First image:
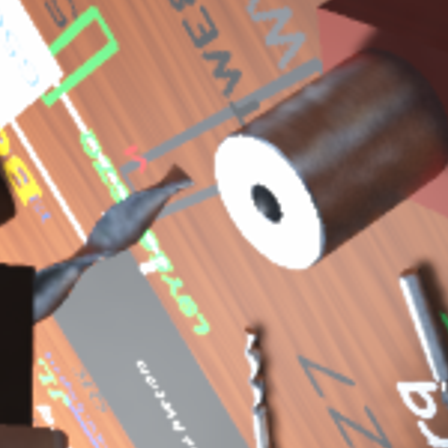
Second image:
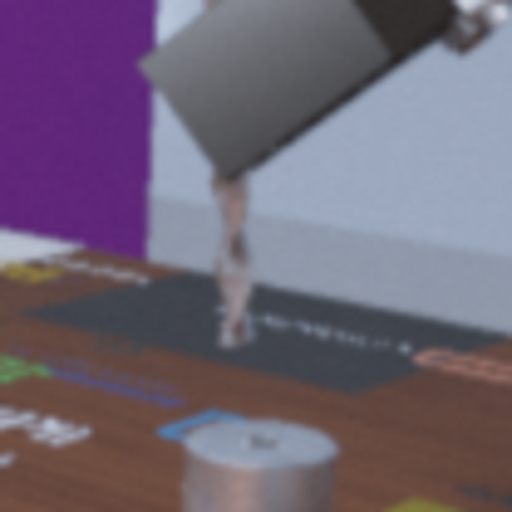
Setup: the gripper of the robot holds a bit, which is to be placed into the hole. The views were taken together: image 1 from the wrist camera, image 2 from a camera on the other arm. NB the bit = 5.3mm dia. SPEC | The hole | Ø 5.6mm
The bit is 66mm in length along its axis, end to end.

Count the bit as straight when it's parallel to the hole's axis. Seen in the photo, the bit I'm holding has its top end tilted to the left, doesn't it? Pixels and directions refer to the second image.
Yes
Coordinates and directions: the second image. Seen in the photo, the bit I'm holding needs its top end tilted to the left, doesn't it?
No
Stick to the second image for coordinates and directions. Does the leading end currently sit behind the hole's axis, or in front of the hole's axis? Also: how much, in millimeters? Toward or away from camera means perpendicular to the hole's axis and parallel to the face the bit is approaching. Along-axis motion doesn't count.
behind, 10 mm
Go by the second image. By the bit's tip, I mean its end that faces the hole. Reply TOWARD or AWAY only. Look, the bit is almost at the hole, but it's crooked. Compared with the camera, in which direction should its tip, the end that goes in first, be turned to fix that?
TOWARD
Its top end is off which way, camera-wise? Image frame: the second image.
Toward the camera.
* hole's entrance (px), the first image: [266, 203]
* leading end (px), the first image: [184, 173]
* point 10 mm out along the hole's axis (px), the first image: [207, 243]
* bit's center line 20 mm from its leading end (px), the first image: [55, 282]
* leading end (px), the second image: [235, 340]
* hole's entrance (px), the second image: [261, 441]
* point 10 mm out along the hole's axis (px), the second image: [265, 369]
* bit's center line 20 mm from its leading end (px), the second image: [232, 214]
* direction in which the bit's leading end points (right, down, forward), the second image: [0.10, 0.77, 0.63]
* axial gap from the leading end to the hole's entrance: 11 mm
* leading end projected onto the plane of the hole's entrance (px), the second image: [231, 417]
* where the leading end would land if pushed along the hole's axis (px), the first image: [252, 129]
